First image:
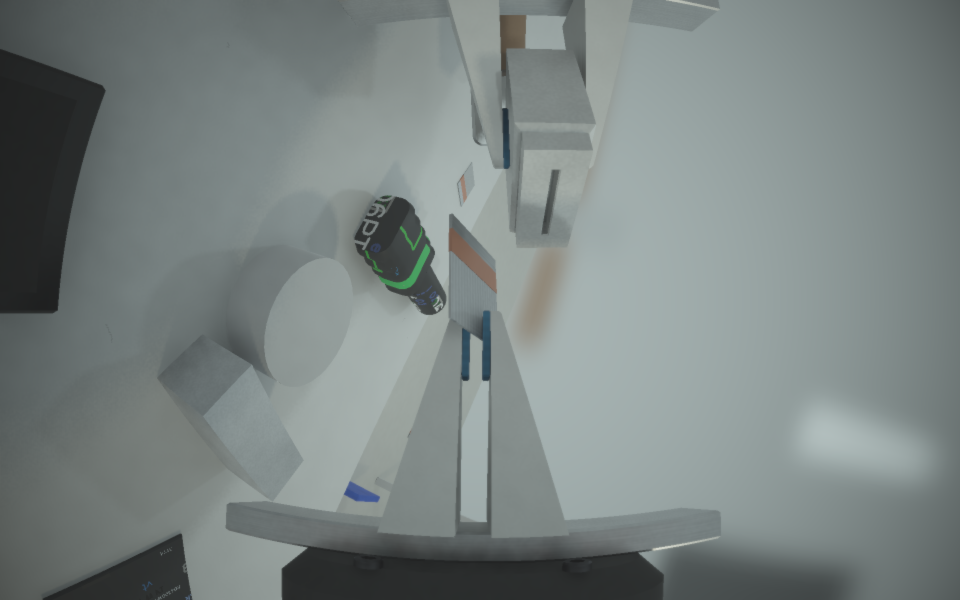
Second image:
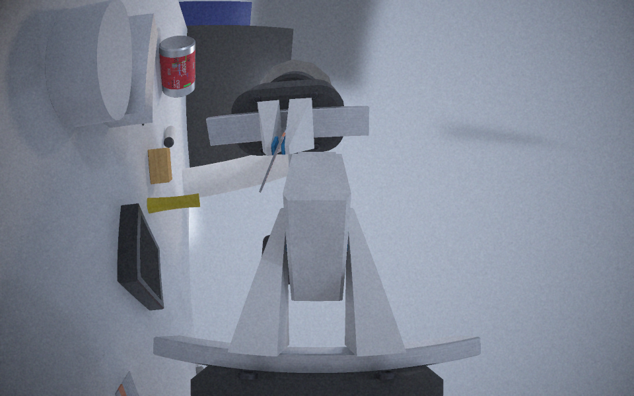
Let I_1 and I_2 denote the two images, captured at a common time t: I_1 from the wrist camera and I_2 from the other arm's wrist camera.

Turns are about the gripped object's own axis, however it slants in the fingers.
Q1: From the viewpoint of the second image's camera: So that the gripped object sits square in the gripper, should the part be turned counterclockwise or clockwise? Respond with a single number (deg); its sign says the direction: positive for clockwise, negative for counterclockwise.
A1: -27

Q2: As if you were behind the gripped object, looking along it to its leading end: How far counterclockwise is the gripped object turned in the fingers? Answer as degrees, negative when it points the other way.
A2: 27

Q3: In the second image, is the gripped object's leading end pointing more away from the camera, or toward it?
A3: toward
